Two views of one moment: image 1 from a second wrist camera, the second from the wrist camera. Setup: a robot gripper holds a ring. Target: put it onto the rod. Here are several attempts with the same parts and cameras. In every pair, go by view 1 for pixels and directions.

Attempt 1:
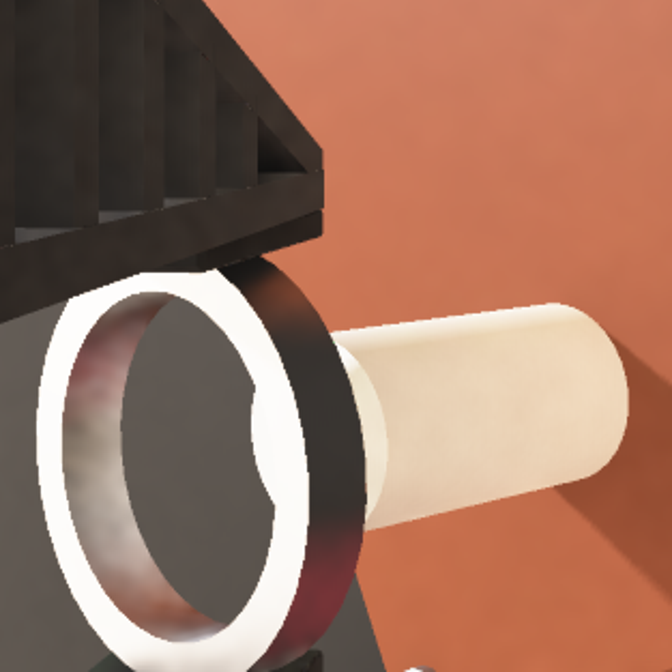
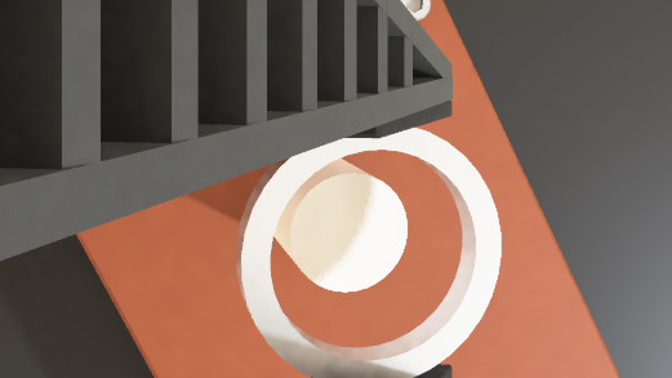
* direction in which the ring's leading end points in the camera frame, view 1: [0.70, 0.00, 0.71]
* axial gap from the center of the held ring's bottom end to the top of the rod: 10.2 mm

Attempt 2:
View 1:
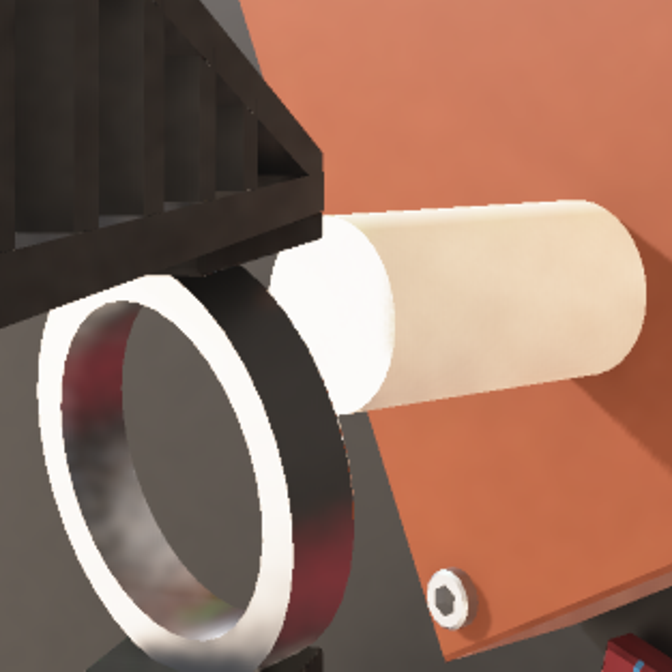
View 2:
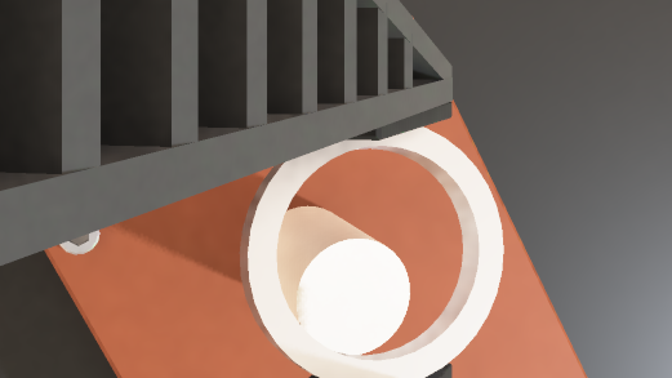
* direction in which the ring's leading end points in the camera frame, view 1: [0.73, -0.16, 0.66]
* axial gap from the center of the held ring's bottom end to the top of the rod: 12.8 mm

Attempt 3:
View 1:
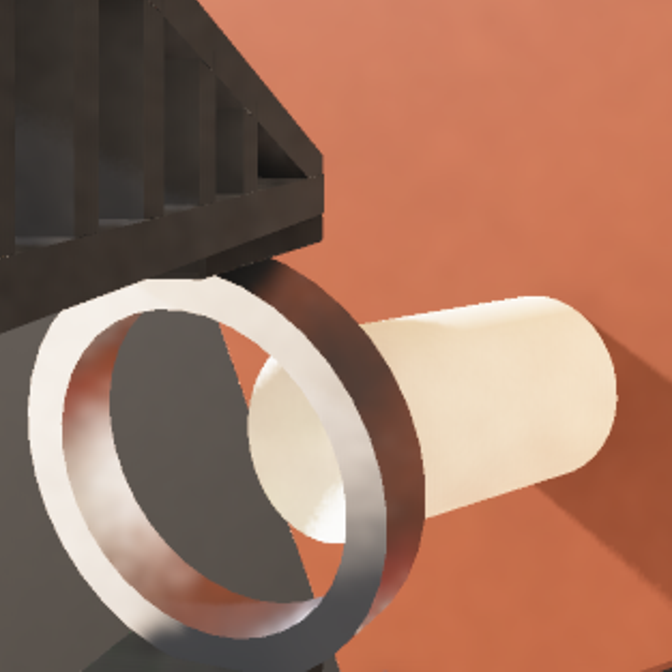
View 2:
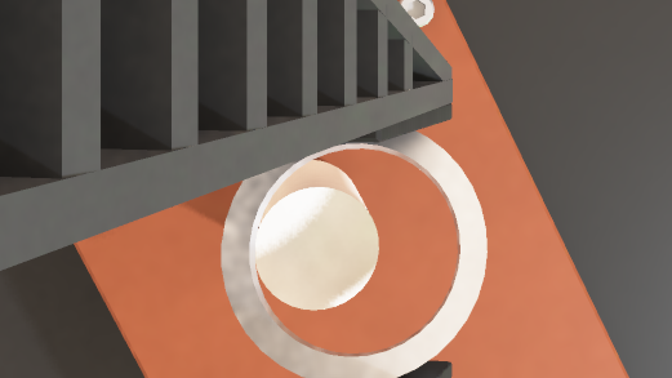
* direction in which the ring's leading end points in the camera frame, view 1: [0.49, -0.22, 0.84]
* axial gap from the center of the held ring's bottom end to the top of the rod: 4.4 mm

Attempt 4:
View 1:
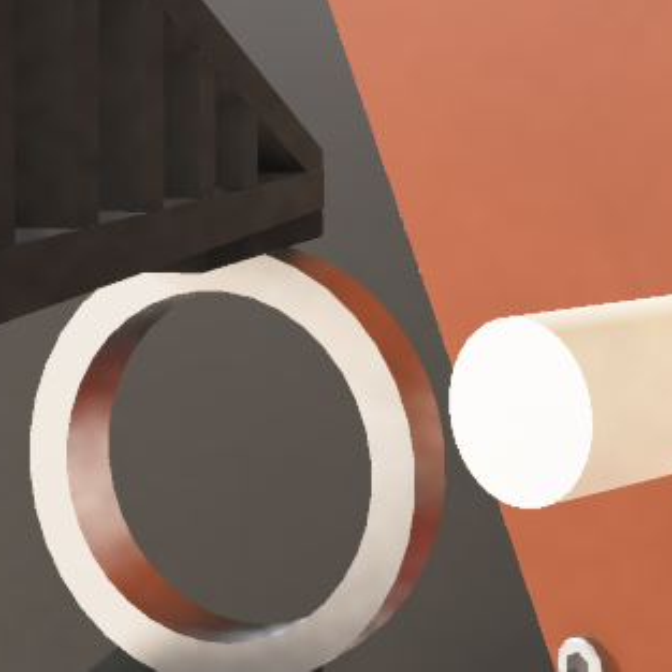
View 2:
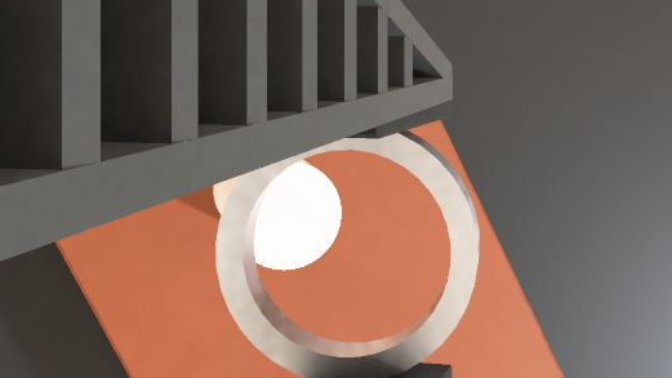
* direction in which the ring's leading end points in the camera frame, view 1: [0.40, 0.02, 0.92]
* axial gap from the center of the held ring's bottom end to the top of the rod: 27.0 mm

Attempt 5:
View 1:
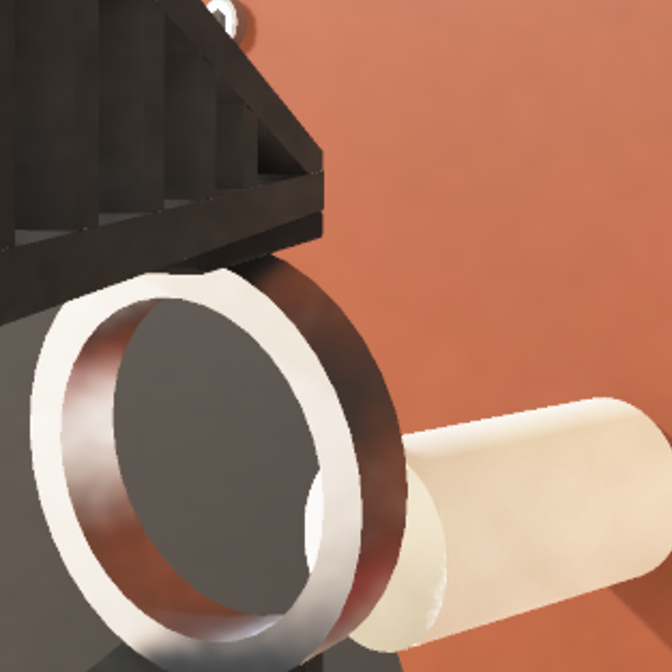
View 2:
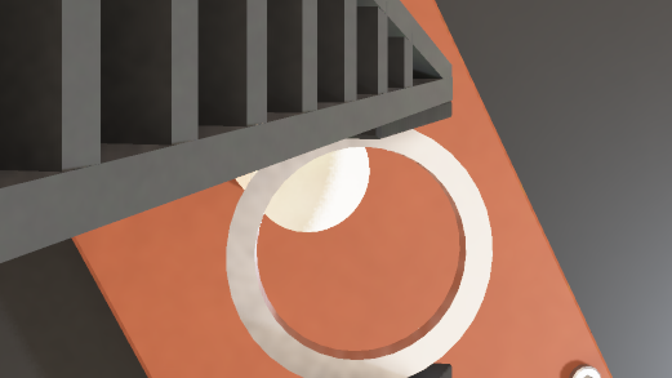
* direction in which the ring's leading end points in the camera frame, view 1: [0.57, -0.10, 0.82]
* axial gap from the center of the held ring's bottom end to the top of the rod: 10.7 mm

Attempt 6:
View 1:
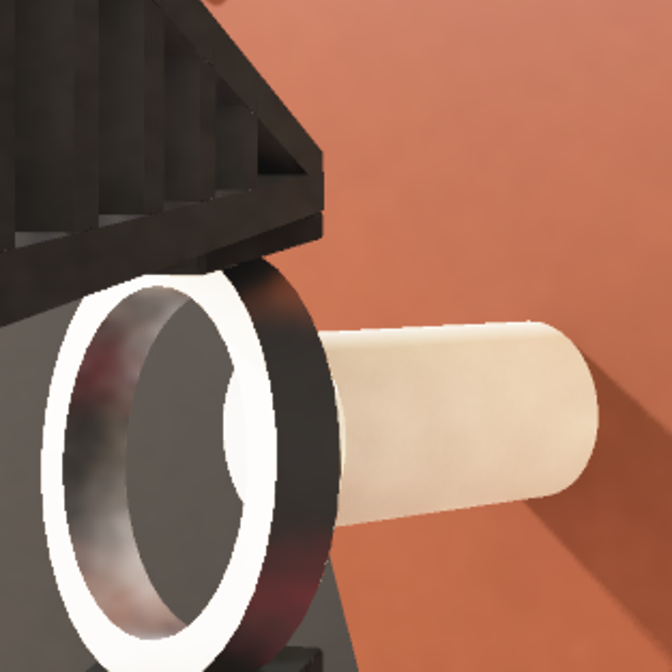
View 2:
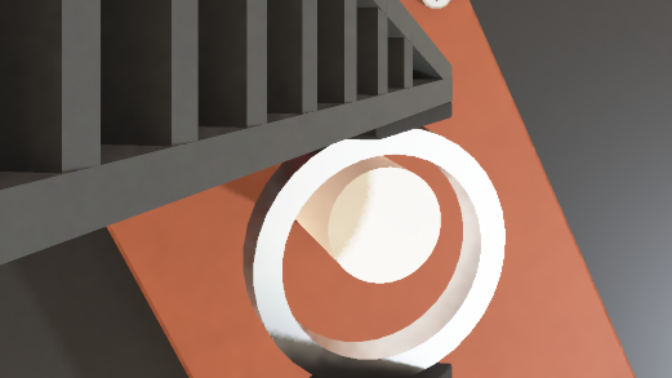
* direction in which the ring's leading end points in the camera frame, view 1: [0.77, 0.12, 0.63]
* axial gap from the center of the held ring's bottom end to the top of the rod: 11.3 mm
